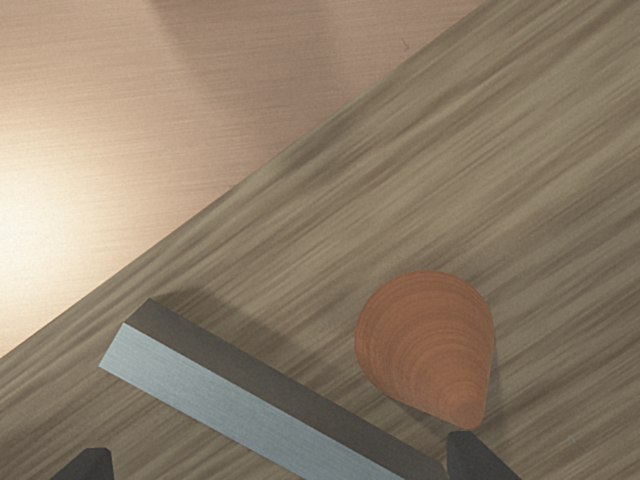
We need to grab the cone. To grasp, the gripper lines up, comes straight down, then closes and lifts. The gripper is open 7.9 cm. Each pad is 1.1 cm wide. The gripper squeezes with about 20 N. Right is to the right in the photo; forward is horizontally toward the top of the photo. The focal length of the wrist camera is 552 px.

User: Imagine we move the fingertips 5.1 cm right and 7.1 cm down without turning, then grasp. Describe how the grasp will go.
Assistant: It's held firmly, and lifts cleanly.

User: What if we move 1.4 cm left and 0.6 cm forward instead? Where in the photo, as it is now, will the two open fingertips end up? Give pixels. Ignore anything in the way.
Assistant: (49, 444) and (386, 429)

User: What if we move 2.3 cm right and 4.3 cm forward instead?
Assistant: (202, 288) and (554, 273)
